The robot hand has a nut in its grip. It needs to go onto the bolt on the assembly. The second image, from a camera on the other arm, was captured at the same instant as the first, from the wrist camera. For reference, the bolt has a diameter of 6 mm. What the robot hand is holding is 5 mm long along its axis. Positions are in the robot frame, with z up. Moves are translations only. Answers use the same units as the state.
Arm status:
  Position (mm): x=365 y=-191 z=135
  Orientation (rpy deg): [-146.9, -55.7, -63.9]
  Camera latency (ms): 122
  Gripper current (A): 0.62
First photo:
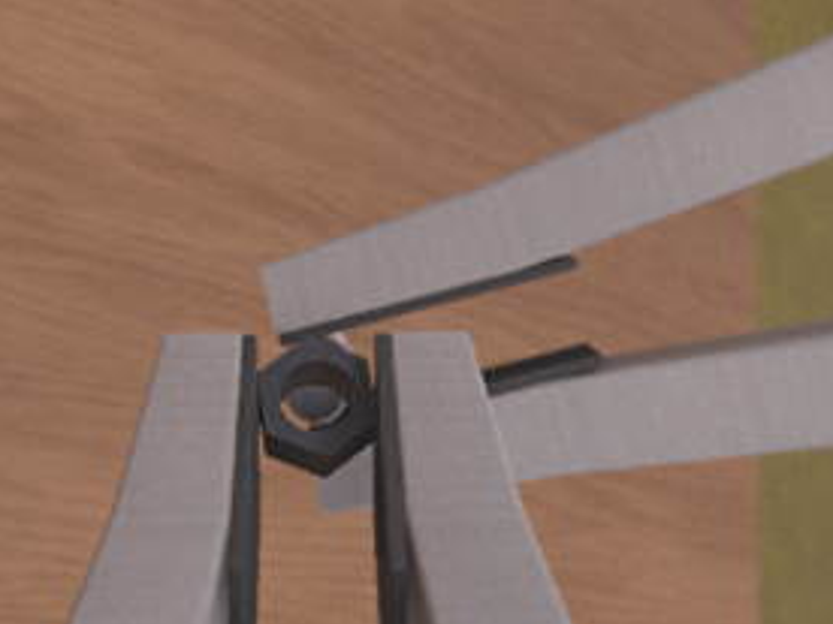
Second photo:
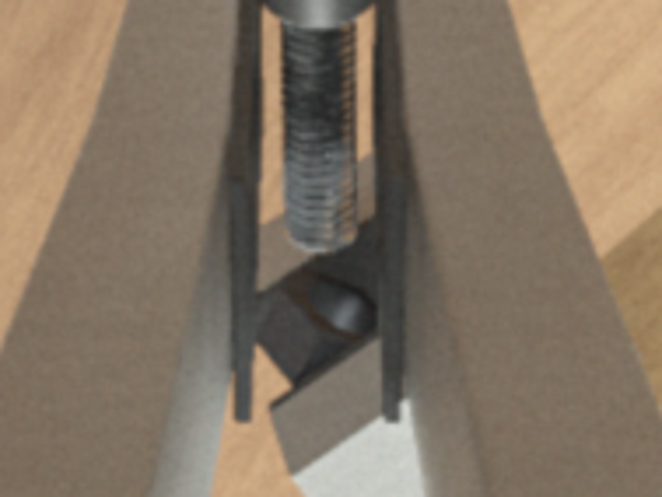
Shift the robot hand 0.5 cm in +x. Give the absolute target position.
x=370 y=-191 z=135
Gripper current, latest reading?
0.62 A
